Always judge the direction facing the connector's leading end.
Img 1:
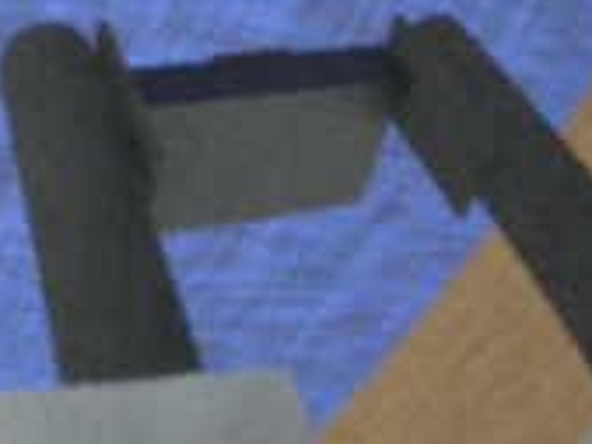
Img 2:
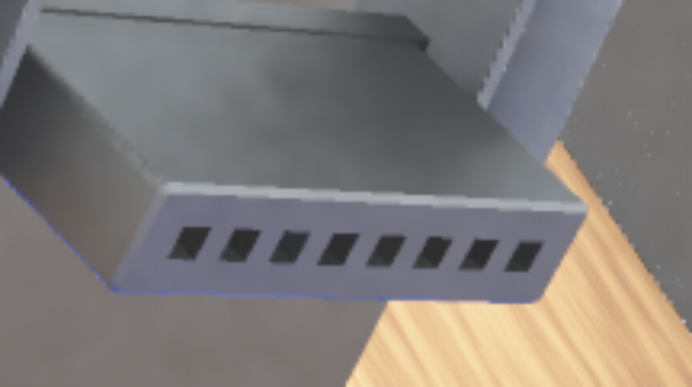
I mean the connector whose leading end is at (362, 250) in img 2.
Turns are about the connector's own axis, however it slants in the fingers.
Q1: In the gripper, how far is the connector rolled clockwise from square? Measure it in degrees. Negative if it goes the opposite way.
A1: 6
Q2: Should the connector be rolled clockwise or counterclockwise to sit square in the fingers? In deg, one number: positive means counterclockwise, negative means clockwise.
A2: 6
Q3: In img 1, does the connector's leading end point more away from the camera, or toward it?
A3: away
